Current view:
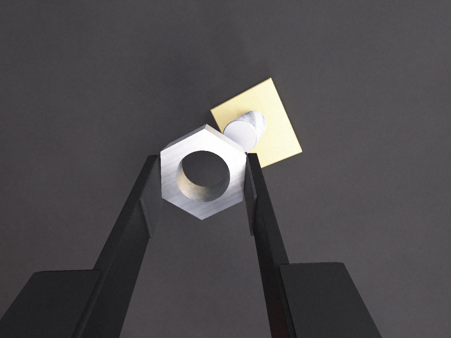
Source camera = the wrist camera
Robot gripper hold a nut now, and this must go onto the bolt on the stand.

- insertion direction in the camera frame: [0.25, -0.32, 0.91]
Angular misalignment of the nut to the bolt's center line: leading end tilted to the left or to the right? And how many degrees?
16° left
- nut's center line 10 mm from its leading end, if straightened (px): (197, 172)
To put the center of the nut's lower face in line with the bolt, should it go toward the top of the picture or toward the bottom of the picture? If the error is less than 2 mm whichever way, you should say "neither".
up
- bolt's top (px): (239, 137)
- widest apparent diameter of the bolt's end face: 33 px
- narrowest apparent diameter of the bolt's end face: 32 px
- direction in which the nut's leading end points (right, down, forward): [-0.03, -0.30, 0.95]
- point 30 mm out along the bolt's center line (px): (225, 151)
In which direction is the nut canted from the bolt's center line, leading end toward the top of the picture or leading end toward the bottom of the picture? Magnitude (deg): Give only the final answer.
2° down
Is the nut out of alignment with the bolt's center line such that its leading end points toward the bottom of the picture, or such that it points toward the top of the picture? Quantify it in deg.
2° down
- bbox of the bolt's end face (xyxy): [223, 120, 256, 153]
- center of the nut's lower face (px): (205, 165)
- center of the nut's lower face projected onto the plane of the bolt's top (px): (221, 150)
